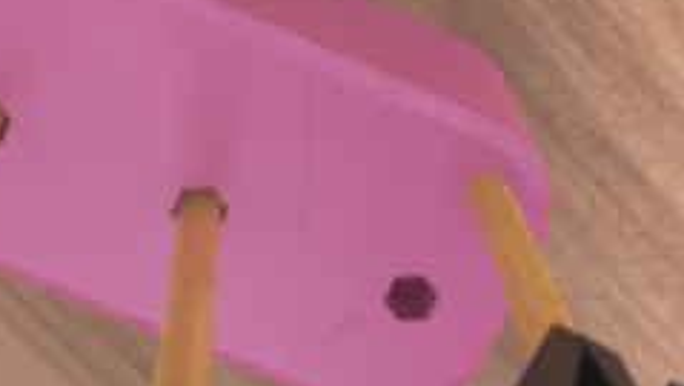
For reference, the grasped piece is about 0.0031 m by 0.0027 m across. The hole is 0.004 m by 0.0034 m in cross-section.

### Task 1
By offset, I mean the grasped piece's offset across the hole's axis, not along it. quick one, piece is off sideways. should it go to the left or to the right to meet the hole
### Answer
to the left
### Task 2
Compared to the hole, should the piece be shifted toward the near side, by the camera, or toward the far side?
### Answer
Toward the far side, 6.9 mm.
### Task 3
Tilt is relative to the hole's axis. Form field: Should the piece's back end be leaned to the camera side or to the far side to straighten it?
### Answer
The back end should be leaned 2° to the far side.
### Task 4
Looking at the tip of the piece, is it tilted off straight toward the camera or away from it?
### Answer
Away
